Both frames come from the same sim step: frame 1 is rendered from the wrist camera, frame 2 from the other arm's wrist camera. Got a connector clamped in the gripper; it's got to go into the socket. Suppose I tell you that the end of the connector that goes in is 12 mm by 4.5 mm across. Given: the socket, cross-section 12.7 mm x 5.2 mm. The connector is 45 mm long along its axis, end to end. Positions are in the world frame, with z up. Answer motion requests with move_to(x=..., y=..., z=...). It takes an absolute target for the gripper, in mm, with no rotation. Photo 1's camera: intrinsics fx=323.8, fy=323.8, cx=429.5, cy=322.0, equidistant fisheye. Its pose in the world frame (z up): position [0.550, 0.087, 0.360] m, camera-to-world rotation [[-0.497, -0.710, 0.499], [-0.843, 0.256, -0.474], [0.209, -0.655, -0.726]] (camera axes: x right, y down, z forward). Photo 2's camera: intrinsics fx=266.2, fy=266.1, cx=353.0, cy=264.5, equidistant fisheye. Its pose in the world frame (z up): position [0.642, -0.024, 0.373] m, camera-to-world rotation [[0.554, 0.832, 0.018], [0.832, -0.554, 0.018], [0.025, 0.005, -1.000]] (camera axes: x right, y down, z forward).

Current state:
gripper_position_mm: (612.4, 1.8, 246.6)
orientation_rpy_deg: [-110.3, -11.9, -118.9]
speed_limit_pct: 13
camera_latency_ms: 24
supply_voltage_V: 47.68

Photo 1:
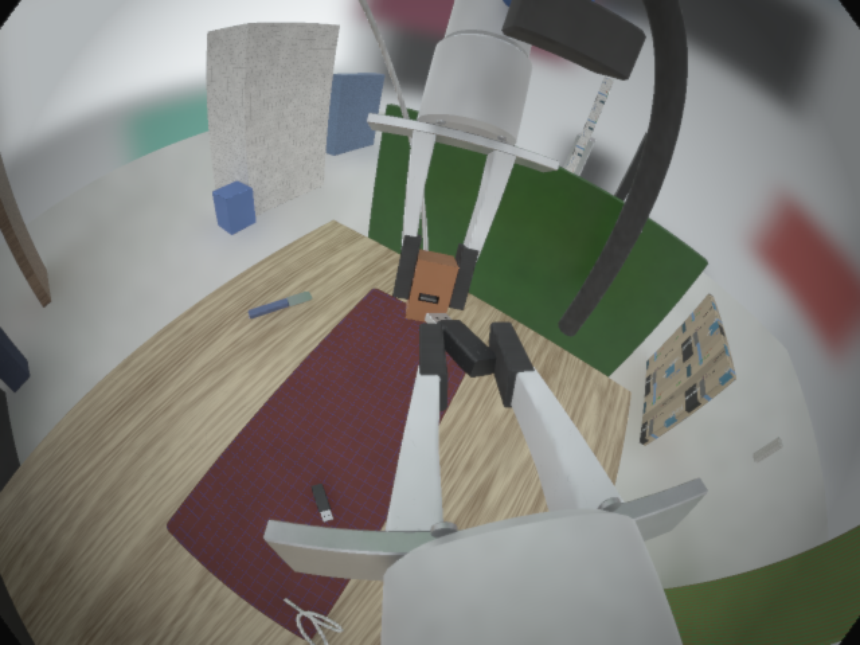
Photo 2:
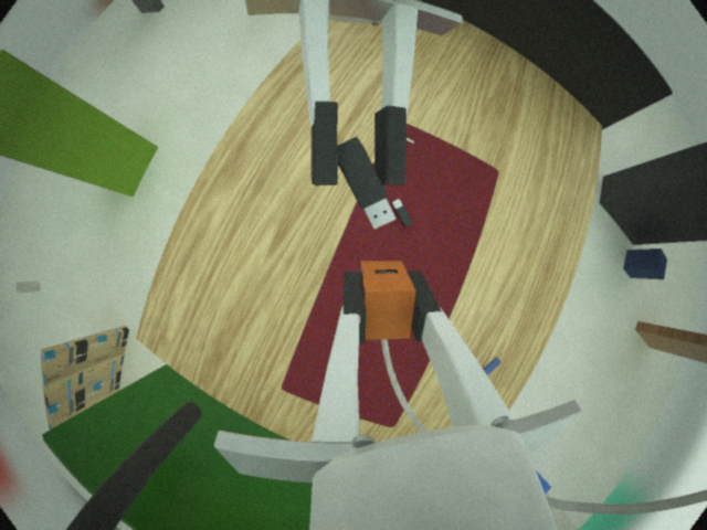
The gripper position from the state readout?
(612.4, 1.8, 246.6)
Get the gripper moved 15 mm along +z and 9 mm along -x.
move_to(x=603.4, y=1.8, z=261.6)
